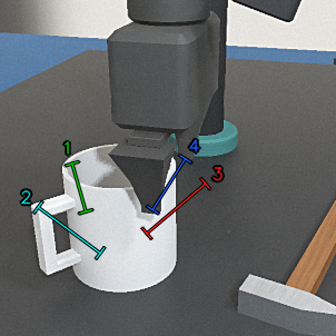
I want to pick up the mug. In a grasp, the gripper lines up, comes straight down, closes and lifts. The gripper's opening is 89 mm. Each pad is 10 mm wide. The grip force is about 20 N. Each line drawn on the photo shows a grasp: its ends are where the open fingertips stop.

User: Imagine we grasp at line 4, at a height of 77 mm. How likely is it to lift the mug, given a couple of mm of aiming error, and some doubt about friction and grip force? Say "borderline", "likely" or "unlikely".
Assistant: unlikely
